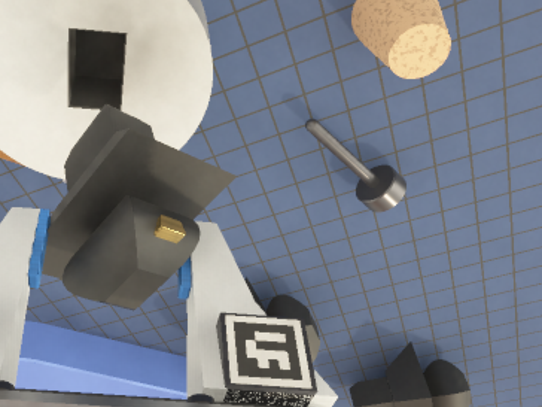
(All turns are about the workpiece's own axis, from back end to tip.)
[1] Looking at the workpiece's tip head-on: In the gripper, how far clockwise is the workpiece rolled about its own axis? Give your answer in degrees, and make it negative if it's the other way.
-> -31

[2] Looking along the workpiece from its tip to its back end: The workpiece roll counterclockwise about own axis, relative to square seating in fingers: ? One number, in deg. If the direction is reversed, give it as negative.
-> 31

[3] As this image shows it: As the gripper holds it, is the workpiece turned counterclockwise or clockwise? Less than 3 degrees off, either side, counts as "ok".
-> Clockwise

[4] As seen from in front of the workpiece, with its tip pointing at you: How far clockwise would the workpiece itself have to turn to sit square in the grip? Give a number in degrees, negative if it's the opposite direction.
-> 31
